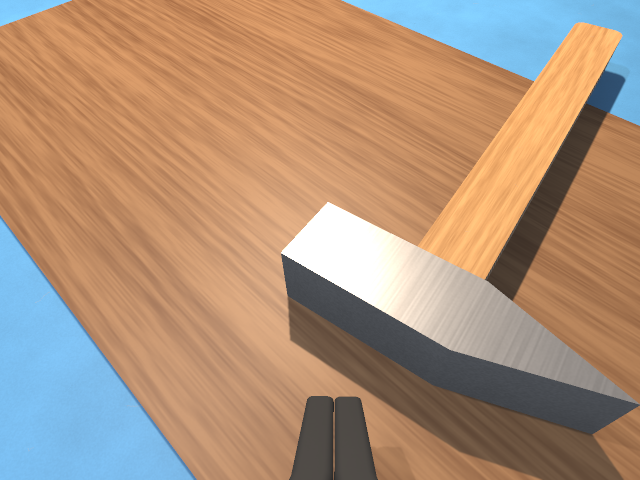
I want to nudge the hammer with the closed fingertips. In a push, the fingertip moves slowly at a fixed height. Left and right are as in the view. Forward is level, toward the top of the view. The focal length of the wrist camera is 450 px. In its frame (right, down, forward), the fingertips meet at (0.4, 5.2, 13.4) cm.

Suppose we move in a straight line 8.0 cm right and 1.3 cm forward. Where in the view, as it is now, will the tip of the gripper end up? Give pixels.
(590, 370)

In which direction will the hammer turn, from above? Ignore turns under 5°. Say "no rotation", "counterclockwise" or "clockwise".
counterclockwise
